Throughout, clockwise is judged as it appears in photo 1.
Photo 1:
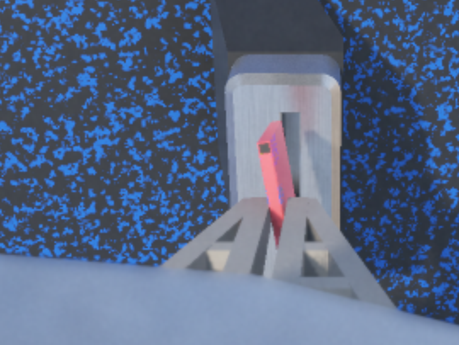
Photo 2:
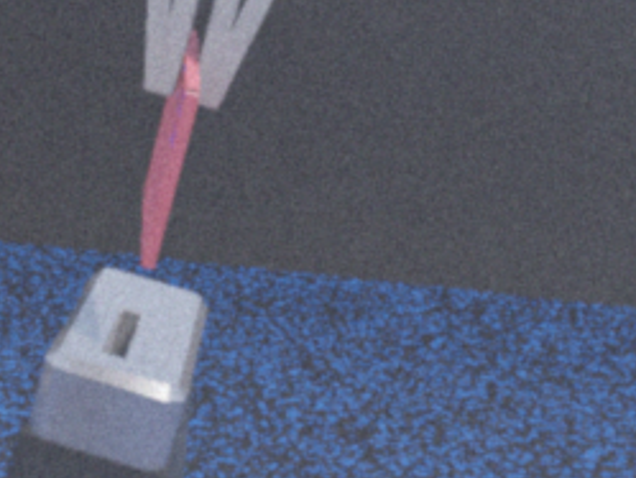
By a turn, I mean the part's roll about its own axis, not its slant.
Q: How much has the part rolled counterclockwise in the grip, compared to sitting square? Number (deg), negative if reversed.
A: 10
